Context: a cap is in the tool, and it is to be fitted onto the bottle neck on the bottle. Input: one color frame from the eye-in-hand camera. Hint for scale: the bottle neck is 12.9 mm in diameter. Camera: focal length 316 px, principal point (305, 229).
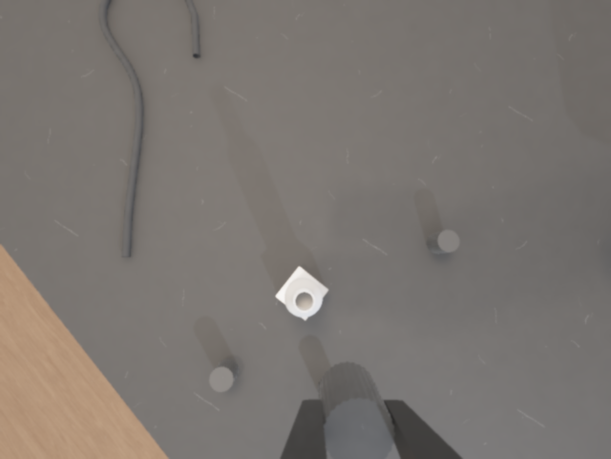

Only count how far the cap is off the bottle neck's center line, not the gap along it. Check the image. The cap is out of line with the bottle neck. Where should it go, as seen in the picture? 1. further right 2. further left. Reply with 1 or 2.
2
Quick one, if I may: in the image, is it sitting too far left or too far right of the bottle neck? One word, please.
right
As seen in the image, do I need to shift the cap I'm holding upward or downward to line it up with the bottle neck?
upward
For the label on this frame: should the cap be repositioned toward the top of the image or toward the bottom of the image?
Top
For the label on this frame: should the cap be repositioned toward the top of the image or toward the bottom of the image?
Top
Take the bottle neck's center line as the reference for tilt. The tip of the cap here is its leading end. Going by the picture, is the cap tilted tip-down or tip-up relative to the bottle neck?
tip-up
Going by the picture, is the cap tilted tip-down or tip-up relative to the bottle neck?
tip-up
